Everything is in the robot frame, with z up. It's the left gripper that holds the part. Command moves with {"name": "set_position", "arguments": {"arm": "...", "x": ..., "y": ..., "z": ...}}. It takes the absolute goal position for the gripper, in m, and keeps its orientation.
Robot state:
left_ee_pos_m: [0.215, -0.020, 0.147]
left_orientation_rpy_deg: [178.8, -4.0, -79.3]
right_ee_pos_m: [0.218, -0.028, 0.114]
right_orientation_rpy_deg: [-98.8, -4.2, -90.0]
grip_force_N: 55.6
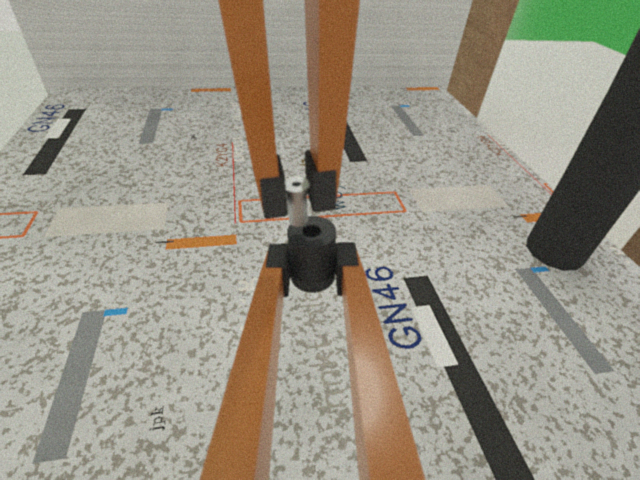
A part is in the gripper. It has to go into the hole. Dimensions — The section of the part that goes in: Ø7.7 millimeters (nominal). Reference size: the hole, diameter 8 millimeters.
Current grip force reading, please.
55.6 N
